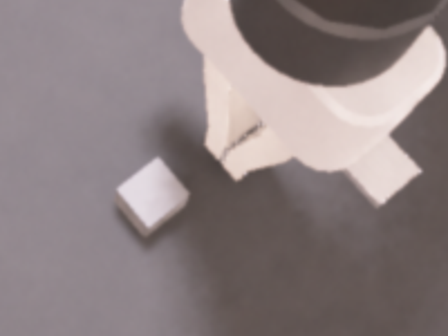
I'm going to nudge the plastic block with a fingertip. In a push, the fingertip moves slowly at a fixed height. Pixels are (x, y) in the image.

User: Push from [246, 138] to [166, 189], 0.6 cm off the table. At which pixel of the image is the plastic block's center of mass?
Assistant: [151, 197]

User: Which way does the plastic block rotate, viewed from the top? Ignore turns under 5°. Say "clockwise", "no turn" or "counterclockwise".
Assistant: no turn
